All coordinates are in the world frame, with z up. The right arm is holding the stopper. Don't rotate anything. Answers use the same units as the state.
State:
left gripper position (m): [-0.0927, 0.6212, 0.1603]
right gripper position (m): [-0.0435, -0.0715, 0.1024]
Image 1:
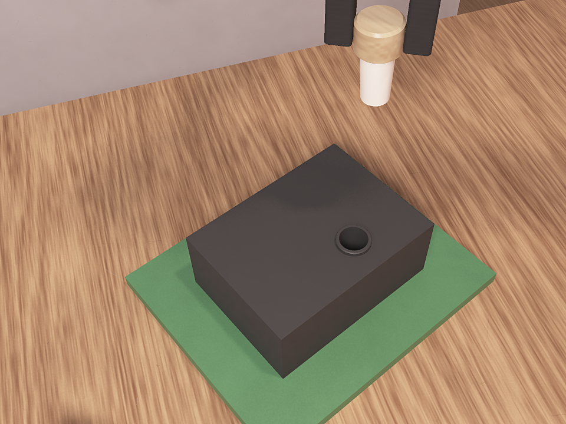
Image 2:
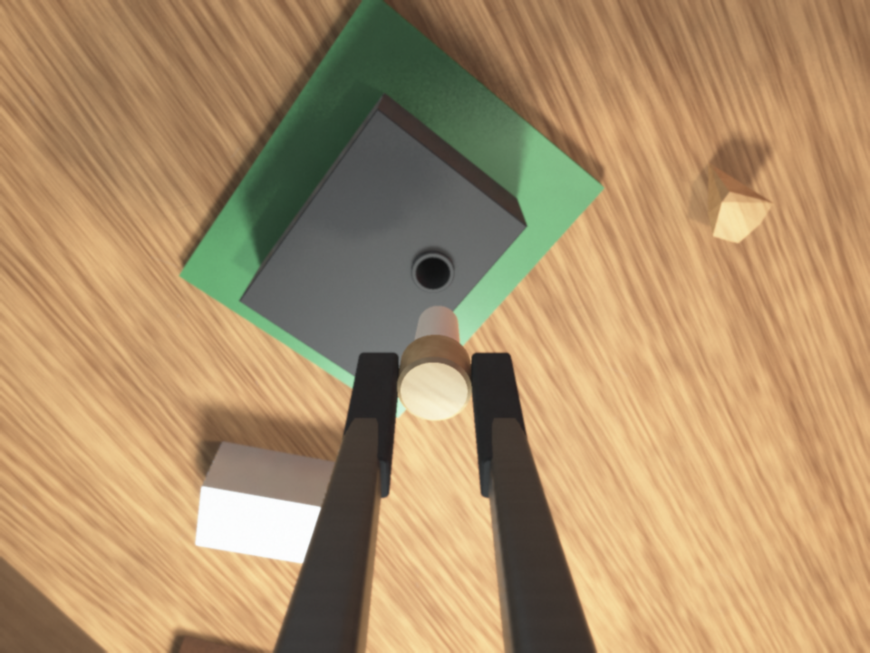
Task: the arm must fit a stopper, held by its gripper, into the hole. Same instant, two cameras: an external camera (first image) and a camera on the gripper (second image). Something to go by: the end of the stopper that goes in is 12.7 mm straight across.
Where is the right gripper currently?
[-0.0435, -0.0715, 0.1024]
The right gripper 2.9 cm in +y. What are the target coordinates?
[-0.0435, -0.0425, 0.1024]
